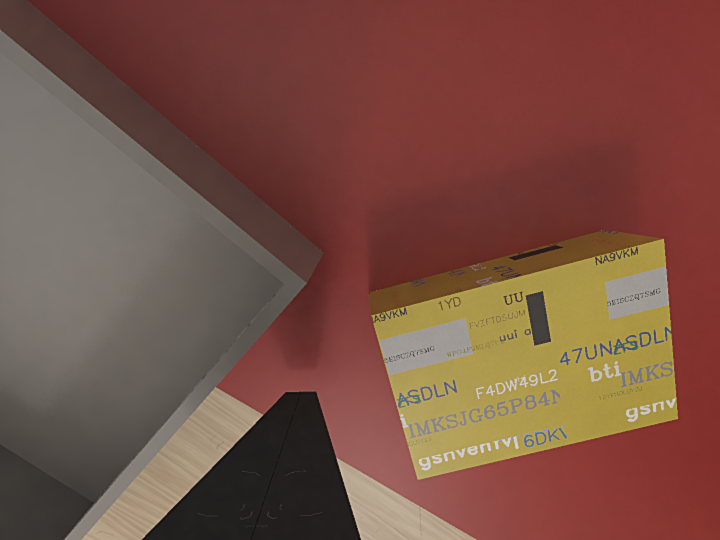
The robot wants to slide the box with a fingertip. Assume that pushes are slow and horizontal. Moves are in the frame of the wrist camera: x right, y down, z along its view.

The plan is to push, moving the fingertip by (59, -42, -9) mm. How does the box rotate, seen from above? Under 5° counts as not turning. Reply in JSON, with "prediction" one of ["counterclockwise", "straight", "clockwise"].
{"prediction": "clockwise"}

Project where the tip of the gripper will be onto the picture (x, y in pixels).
(458, 297)

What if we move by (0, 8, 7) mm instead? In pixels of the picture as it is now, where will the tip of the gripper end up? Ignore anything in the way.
(305, 414)
